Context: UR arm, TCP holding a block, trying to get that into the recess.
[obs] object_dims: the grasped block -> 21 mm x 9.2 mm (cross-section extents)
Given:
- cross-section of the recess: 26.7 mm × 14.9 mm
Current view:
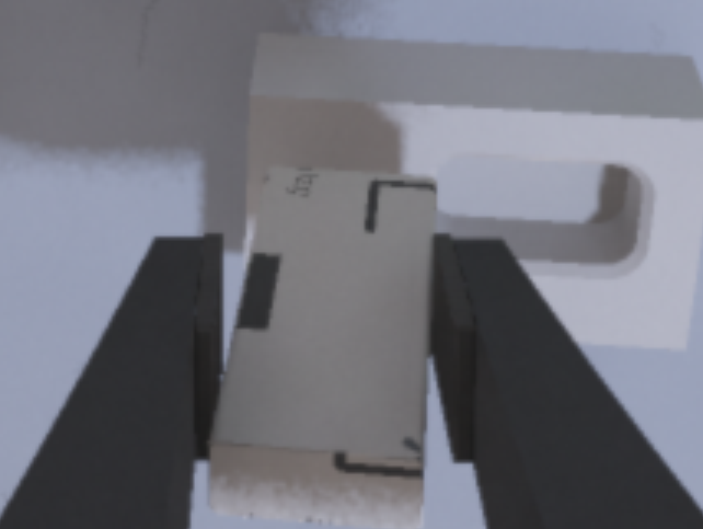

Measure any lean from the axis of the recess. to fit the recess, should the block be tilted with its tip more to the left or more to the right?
left

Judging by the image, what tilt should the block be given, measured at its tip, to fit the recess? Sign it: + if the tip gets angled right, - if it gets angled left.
-4°

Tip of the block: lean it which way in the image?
Left

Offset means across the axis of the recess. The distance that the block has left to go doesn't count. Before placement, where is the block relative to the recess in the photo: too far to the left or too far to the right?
It's too far to the left.

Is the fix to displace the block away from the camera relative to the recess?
Yes

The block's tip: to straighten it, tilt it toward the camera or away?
Away, by 3°.

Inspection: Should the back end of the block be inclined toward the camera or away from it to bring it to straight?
The back end should be inclined 3° toward the camera.
